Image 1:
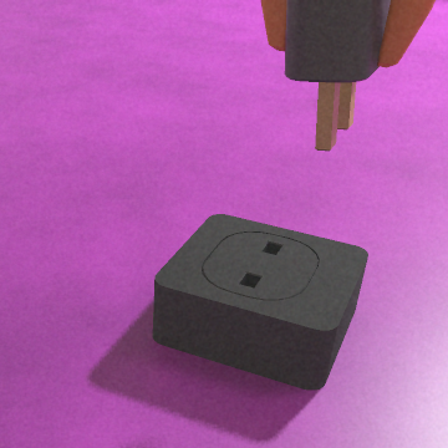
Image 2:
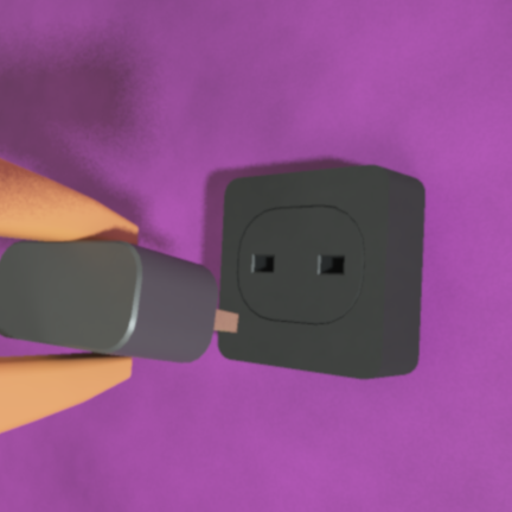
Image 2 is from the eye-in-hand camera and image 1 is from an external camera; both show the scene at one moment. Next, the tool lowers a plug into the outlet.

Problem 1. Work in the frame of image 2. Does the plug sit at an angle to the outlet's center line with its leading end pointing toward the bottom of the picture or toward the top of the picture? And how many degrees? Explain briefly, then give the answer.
Leading end at [188, 318]
30 mm back along its center line: [99, 300]
If it were straight, that would be at [92, 318]
The difference has a component of 18.2 px toward the top of the picture
At about 4.85 px/mm, that's 18.2 / 4.85 = 3.8 mm
Its back end leans asin(3.8 / 30) = 7° that way, so its leading end points toward the bottom of the picture
So: Down, 7°
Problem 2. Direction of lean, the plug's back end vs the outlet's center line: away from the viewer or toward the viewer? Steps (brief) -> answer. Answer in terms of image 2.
If it were straight, the plug would be seen about 42° from end-on
It's seen about 38° from end-on
Its back end leans 42 - 38 = 4° toward the viewer, so its leading end points away from the viewer
So: Toward
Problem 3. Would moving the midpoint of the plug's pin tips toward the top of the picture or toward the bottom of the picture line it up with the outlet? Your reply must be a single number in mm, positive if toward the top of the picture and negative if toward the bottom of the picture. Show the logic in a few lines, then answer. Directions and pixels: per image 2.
Leading end at [188, 318], outlet at [295, 264]
Gap along the axis ≈ 44.0 mm
Pushed straight in, it lands at [292, 319]
Its miss has a component of 55.0 px toward the bottom of the picture
Scale that way ≈ 3.56 px/mm
Offset = 55.0 / 3.56 = 15.4 mm
So: 15.4
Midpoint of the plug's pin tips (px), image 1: [335, 137]
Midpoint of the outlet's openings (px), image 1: [261, 263]
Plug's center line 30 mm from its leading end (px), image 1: [343, 17]
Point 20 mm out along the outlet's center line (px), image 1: [269, 205]
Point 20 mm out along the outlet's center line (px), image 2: [252, 259]
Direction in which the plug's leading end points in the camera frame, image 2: [0.69, 0.18, 0.71]
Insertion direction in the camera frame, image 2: [0.74, 0.06, 0.67]
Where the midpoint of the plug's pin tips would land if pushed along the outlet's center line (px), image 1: [309, 275]
